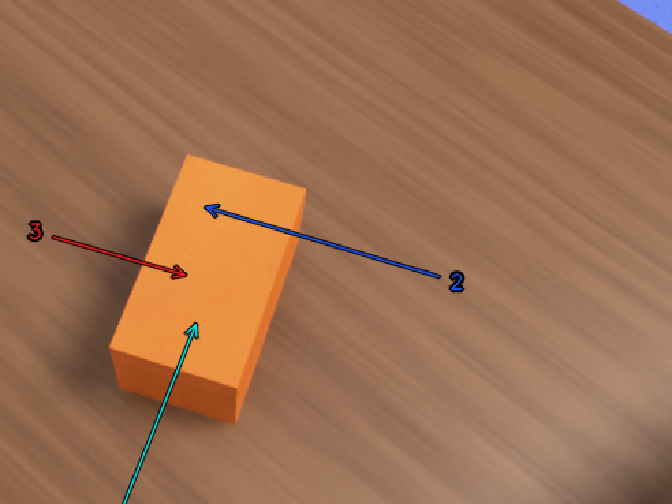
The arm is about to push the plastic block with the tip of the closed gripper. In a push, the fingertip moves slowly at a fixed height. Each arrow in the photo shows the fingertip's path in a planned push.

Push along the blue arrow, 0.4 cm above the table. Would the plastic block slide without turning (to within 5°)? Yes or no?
No
